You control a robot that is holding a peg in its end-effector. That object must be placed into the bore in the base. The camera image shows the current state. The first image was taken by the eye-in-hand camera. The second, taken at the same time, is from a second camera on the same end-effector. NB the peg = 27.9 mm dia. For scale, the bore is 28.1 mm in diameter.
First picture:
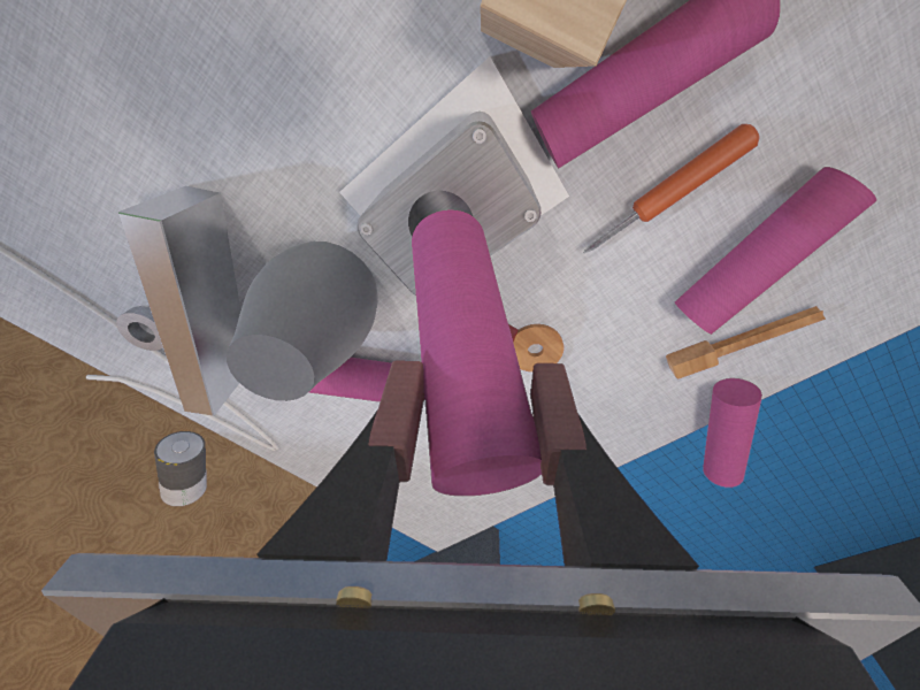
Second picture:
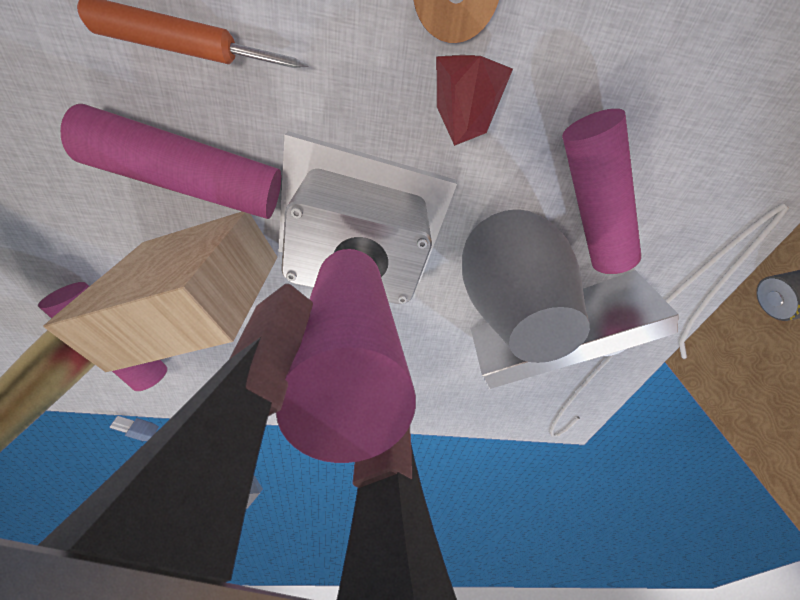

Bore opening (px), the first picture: (441, 225)
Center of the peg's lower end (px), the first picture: (448, 242)
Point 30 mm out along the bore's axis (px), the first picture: (433, 251)
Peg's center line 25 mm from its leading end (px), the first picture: (456, 288)
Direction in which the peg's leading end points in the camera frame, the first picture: [-0.14, -0.79, 0.59]
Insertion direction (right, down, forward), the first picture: [0.03, -0.58, 0.81]
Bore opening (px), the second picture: (360, 261)
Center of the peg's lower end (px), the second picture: (349, 279)
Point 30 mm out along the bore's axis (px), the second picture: (354, 299)
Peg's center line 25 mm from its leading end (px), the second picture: (349, 298)
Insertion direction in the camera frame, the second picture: [-0.02, -0.63, 0.77]
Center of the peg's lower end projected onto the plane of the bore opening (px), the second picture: (354, 255)
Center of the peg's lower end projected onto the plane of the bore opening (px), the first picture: (452, 224)

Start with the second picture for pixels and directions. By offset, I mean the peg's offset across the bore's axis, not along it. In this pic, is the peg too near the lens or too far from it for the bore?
Too near

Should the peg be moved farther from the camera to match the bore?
Yes

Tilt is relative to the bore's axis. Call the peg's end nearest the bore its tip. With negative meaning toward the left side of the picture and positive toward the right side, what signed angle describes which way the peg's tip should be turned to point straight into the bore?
+3°

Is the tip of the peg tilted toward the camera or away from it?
away

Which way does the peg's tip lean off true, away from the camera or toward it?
Away

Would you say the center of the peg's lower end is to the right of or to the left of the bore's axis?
Left

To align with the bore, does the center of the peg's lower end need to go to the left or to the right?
Right
